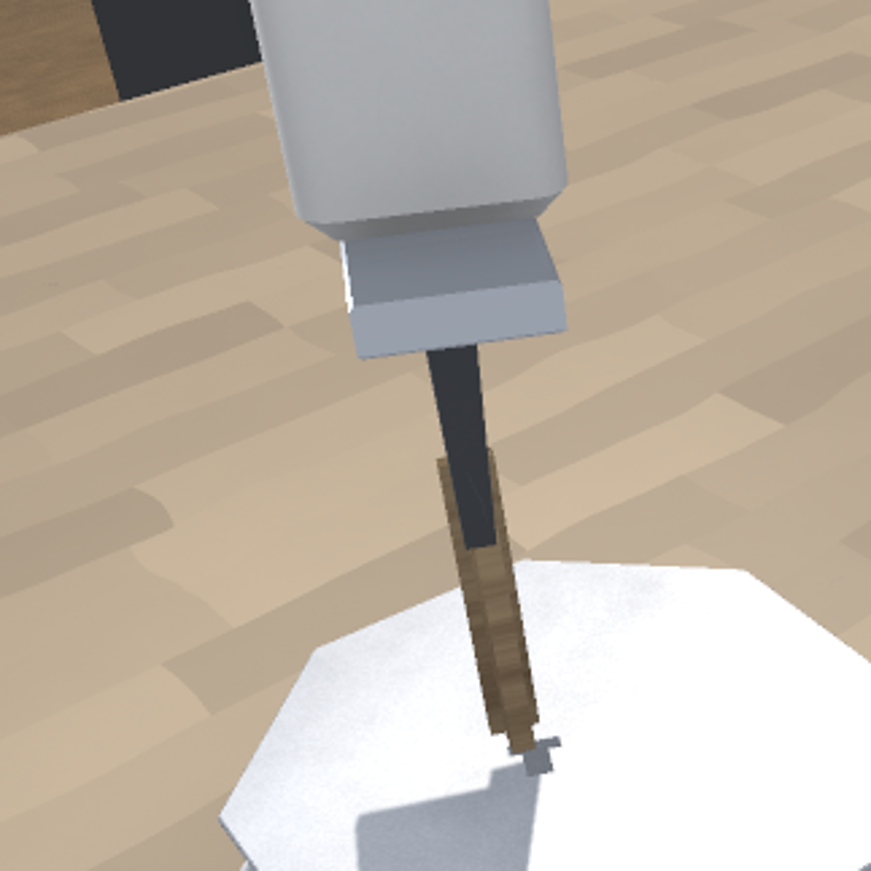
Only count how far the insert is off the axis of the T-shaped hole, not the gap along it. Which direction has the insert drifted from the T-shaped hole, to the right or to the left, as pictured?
It has drifted to the left.
